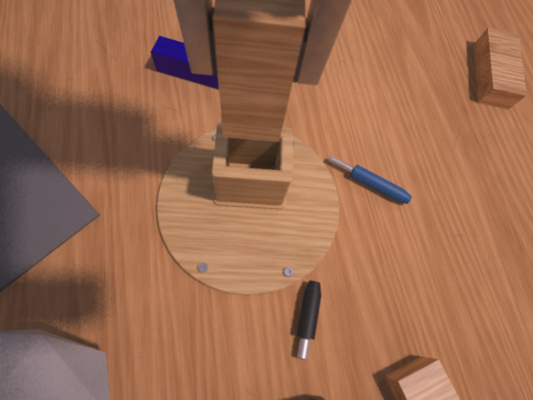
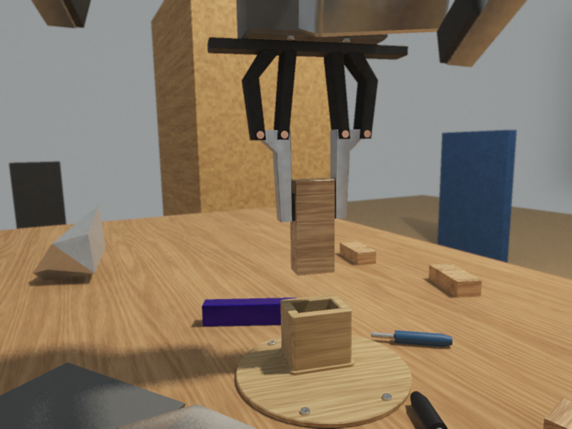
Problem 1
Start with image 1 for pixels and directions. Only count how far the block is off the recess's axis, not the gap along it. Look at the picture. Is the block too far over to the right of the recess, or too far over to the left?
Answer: left
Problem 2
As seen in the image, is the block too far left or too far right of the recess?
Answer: Too far left
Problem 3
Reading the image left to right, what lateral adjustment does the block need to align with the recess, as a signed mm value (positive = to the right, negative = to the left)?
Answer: +1.8 mm
